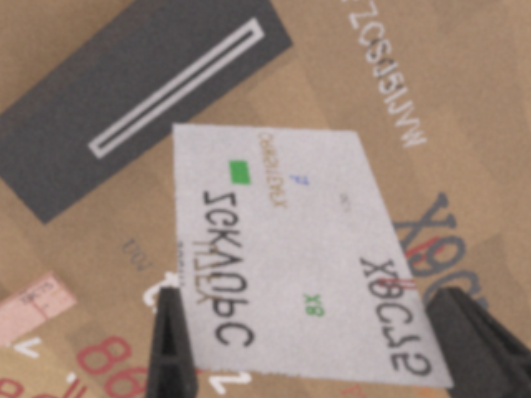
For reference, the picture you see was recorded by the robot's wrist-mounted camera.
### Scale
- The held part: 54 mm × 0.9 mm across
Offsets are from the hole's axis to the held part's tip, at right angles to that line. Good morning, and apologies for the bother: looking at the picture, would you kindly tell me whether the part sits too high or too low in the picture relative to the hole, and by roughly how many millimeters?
Too low, by 9.1 mm

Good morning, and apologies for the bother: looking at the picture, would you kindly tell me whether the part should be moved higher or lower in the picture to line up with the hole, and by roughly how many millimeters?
Higher, by 9.1 mm

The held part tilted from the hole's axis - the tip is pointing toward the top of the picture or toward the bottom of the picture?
up

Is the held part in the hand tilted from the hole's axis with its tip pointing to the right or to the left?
right

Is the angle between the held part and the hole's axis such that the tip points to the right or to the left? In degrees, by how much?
right, 5°

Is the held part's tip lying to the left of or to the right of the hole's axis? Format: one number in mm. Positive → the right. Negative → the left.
27.8

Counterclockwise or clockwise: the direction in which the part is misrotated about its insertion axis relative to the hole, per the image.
clockwise

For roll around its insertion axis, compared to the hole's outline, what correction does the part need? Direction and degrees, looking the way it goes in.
Counterclockwise 38°
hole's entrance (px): (171, 93)
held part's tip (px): (263, 128)
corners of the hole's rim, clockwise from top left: (97, 144), (250, 29), (253, 35), (101, 149)
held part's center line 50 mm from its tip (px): (288, 249)
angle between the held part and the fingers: 8°
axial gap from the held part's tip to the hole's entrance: 5.4 mm
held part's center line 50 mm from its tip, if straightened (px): (326, 197)
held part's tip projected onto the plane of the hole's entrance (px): (258, 123)
